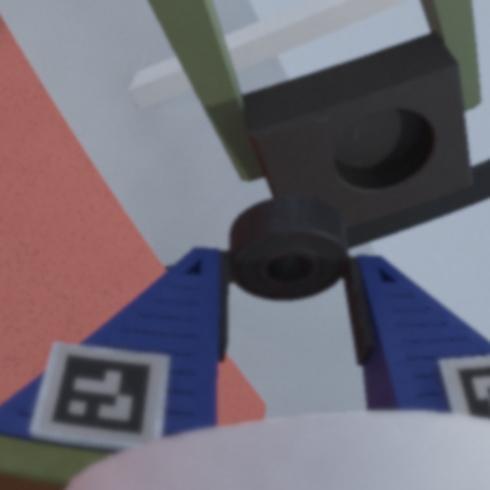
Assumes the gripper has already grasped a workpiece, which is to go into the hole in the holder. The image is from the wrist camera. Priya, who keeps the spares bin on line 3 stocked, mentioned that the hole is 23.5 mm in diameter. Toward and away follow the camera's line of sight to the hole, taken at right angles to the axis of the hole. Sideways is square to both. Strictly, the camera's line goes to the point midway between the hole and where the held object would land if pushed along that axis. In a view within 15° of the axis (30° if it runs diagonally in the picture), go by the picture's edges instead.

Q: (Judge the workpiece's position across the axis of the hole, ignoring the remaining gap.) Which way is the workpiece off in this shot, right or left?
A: It's off to the left.
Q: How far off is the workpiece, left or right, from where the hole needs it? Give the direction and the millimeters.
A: 24.4 mm left
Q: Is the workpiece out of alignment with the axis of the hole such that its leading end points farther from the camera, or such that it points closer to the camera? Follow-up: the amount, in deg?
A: 2 degrees closer
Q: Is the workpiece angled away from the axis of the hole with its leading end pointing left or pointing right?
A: Right
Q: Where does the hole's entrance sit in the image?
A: (385, 152)
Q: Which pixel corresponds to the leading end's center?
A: (286, 234)
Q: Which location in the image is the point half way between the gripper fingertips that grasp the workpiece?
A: (287, 262)
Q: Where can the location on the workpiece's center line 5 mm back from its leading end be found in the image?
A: (288, 254)
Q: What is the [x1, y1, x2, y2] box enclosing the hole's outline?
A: [334, 110, 434, 191]
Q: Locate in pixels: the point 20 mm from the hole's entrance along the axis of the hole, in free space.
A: (409, 213)
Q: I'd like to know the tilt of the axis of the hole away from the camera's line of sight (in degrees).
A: 43
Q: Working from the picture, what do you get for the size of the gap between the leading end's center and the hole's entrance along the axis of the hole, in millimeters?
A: 21.7
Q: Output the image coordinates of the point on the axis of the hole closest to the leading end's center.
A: (412, 219)
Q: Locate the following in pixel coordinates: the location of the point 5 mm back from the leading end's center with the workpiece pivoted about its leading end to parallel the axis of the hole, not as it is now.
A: (290, 253)
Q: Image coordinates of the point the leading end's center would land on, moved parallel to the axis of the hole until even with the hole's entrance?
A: (273, 163)
